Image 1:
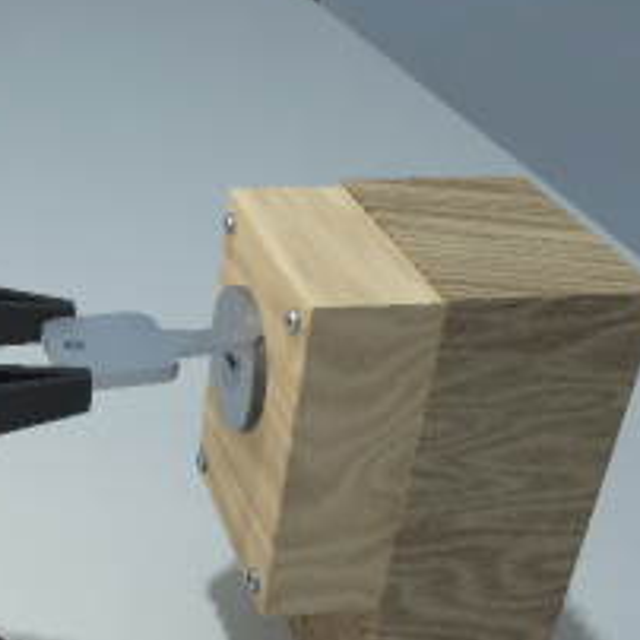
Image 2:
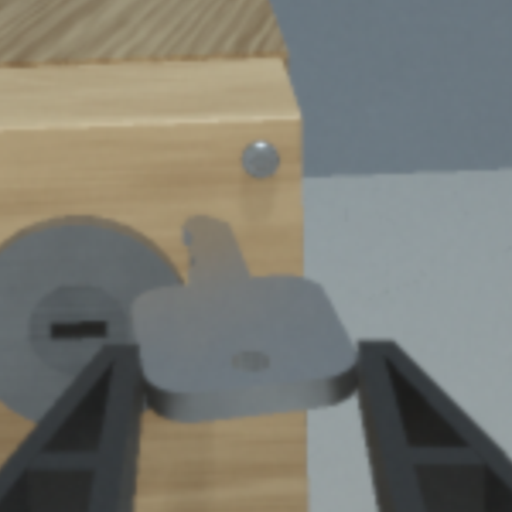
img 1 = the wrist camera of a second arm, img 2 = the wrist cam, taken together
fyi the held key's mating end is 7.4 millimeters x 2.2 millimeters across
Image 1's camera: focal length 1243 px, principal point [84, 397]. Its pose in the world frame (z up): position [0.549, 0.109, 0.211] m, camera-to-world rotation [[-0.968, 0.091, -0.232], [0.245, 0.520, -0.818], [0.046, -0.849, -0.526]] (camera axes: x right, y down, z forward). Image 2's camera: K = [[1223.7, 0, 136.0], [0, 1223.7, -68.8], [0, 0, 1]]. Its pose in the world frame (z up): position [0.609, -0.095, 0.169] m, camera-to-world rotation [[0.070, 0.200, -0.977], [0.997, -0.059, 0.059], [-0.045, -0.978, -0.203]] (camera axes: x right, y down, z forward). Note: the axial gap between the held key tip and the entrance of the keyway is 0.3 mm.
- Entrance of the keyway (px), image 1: [230, 359]
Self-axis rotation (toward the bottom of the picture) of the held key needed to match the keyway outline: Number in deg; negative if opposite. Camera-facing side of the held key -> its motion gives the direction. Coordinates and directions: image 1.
1
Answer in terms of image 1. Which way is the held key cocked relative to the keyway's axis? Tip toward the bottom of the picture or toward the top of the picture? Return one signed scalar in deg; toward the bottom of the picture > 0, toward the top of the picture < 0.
-3
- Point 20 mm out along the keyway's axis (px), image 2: [68, 419]
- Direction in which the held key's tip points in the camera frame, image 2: [-0.10, -0.19, 0.98]
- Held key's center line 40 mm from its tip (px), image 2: [259, 397]
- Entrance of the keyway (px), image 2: [78, 330]
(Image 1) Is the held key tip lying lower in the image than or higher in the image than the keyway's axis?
Higher
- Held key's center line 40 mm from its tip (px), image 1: [54, 355]
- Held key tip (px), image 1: [260, 334]
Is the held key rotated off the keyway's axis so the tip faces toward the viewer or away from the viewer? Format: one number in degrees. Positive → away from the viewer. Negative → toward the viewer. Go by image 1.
6
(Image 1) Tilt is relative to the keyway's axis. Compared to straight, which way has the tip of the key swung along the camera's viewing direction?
Away from the camera
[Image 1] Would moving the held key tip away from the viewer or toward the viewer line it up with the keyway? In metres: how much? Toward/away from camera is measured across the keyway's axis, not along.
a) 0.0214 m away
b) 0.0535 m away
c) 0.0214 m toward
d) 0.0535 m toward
a
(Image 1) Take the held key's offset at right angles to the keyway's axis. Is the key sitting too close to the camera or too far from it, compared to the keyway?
Too close
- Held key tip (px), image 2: [197, 223]
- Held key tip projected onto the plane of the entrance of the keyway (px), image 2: [197, 222]
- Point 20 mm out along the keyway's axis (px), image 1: [134, 363]
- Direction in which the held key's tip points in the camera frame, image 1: [0.96, -0.10, 0.26]
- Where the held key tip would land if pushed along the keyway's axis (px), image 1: [262, 334]
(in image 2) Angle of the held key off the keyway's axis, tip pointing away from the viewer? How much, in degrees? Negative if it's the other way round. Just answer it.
1
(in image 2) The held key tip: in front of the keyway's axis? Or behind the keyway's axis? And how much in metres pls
In front, 0.0156 m
